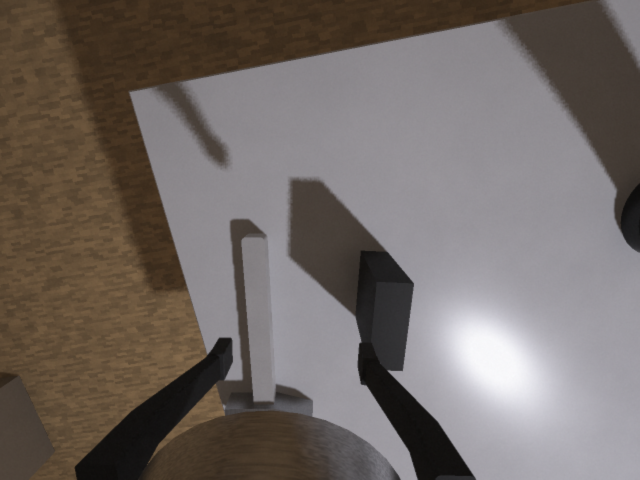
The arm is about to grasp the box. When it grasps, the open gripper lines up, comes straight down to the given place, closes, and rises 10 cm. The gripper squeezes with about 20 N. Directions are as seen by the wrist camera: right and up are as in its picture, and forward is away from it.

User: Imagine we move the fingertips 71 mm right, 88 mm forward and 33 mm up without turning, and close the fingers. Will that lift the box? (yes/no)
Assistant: yes

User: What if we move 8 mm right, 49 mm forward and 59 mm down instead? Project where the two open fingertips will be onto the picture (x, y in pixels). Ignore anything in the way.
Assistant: (262, 404) and (359, 407)

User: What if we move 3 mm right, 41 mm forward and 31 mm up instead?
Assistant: (253, 285) and (354, 288)

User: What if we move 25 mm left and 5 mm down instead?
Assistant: (189, 359) and (314, 363)

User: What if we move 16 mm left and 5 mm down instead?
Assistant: (205, 359) and (331, 363)

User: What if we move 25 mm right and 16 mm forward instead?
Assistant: (280, 340) and (394, 344)

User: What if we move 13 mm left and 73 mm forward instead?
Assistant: (243, 317) and (330, 320)

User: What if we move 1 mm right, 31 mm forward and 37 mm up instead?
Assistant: (247, 279) and (353, 283)

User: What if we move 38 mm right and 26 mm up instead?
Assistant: (297, 305) and (422, 310)
